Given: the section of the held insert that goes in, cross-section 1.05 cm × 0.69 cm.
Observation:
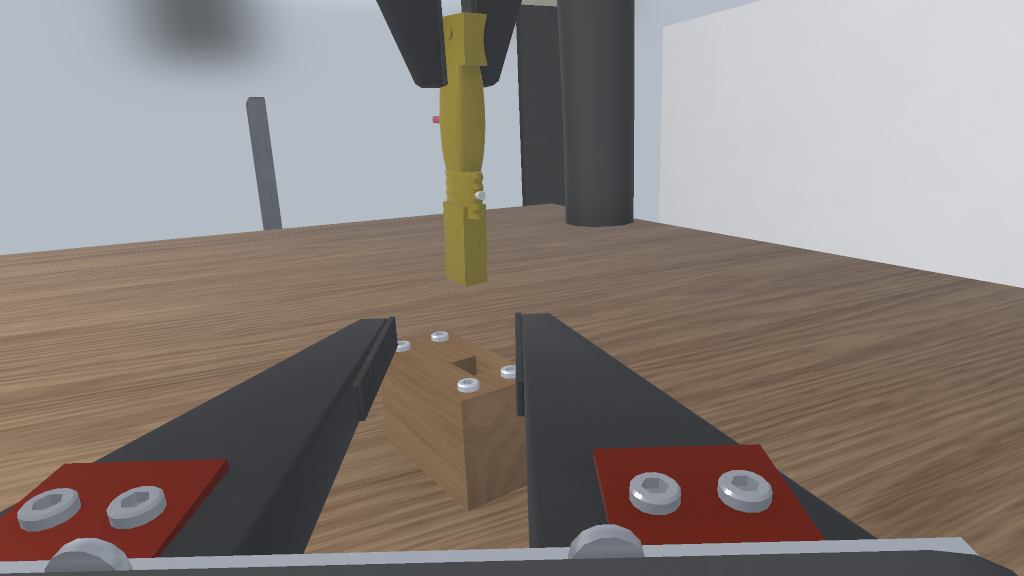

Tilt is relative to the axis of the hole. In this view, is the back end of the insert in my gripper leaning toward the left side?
No

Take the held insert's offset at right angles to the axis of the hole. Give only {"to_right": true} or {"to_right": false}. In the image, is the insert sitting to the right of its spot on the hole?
{"to_right": false}

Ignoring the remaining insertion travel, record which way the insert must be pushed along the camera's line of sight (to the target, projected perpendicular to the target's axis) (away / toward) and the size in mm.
Toward, 5 mm

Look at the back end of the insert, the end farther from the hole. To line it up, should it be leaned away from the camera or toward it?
Away
